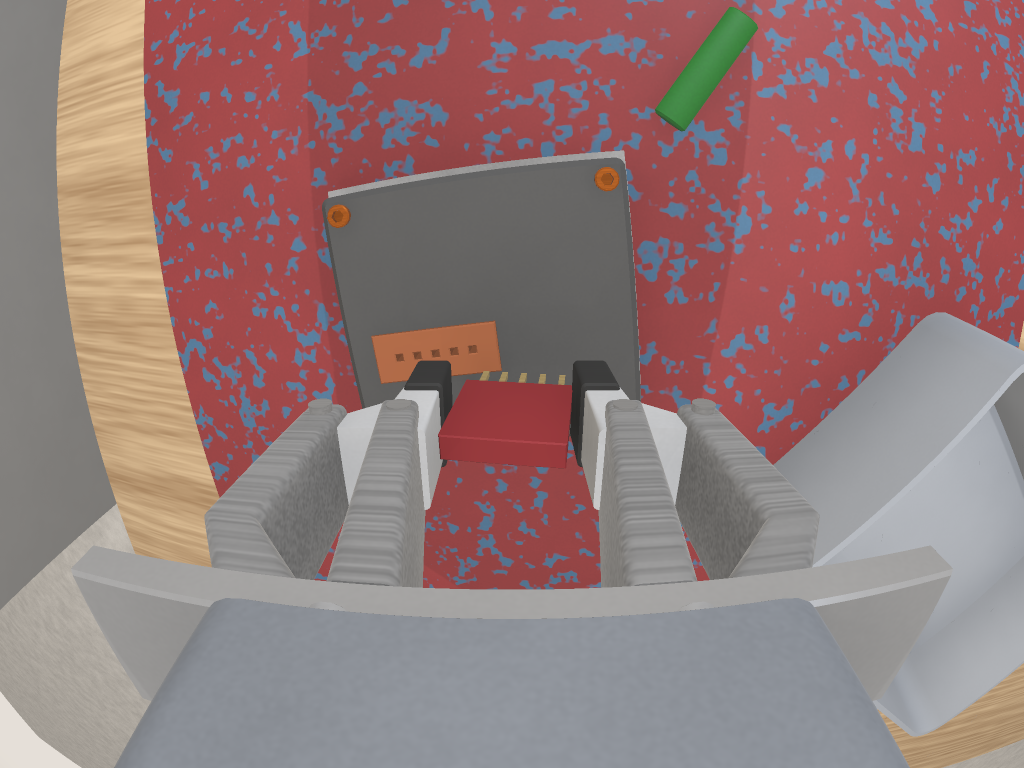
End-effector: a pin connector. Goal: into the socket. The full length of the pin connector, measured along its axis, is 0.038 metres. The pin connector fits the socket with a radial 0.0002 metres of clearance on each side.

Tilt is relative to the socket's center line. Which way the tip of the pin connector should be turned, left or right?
It should be turned to the left.

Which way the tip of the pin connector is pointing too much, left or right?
It points too much to the right.

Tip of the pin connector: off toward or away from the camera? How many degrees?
Toward, 5.9°

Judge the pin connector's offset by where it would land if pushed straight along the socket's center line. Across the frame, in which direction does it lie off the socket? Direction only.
right

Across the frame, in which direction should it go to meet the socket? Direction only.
left

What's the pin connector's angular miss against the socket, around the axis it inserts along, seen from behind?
6.9 degrees clockwise
